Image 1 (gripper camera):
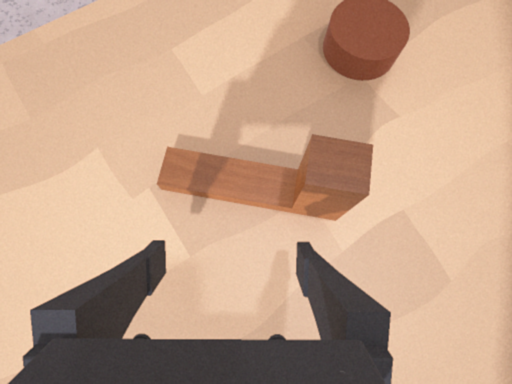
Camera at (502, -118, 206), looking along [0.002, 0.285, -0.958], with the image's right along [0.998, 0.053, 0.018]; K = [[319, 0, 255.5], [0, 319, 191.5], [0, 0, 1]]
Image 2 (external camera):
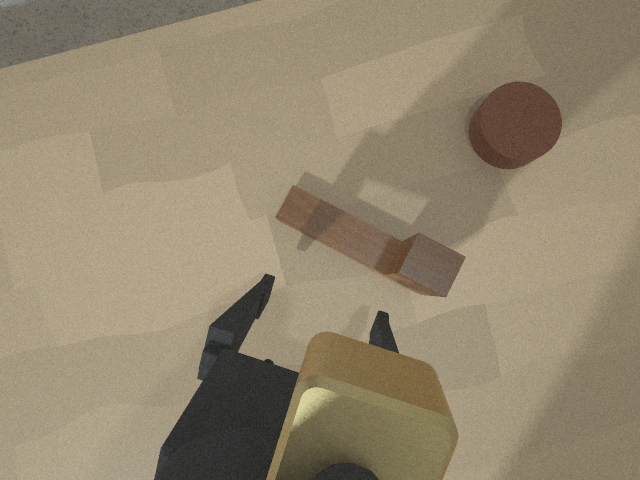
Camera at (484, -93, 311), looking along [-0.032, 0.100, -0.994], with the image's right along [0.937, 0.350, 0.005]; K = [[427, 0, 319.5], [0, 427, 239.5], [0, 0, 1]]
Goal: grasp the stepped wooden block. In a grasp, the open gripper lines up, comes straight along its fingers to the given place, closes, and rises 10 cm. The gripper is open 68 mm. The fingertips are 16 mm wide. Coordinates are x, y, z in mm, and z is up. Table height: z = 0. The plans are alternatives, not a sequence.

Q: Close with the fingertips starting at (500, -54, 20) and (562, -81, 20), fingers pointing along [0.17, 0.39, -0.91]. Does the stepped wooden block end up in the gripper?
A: Yes.

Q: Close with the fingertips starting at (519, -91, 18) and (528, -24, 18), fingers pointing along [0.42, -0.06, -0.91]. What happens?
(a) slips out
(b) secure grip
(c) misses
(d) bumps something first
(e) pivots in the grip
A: b

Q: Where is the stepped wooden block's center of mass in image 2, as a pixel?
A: (389, 253)
